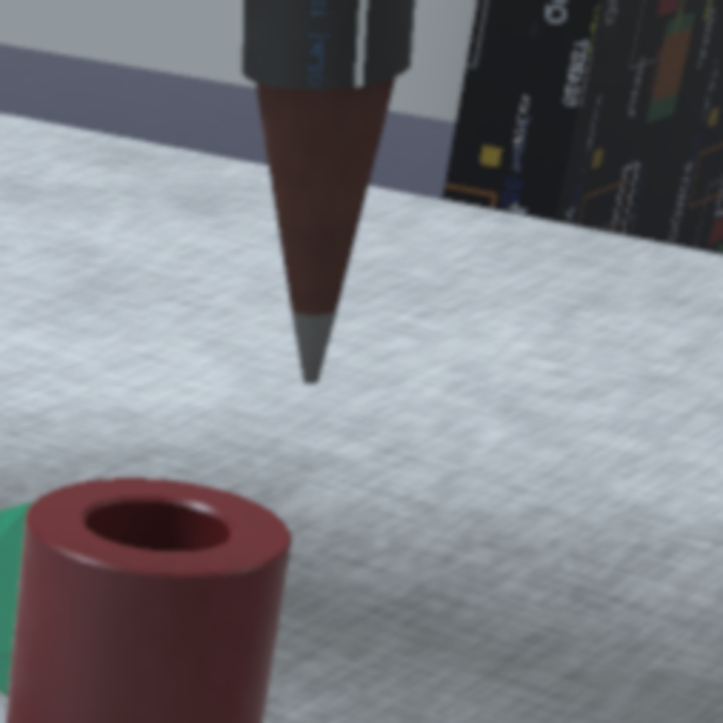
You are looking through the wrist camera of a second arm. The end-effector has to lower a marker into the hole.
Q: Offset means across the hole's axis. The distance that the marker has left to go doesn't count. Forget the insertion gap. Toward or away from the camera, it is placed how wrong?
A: Too much toward the camera

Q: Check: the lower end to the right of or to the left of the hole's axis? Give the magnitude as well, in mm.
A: 13.6 mm right

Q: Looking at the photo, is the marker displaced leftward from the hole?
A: No

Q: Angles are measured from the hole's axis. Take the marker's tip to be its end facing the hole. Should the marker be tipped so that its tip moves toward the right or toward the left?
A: Its tip should move toward the left.

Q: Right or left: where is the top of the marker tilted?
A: left

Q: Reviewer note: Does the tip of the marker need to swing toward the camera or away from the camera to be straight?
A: The tip needs to swing 4° toward the camera.

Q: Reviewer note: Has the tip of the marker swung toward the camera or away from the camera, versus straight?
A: The tip has swung 4° away from the camera.

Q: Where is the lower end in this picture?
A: (310, 381)

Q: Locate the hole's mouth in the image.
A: (158, 522)

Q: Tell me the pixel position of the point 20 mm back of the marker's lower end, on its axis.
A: (320, 188)

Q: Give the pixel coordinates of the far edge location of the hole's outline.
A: (163, 497)

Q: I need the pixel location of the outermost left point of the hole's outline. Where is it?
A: (85, 515)

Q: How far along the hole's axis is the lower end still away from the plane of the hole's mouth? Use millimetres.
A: 22.0 mm

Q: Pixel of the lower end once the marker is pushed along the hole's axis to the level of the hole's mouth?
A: (279, 581)
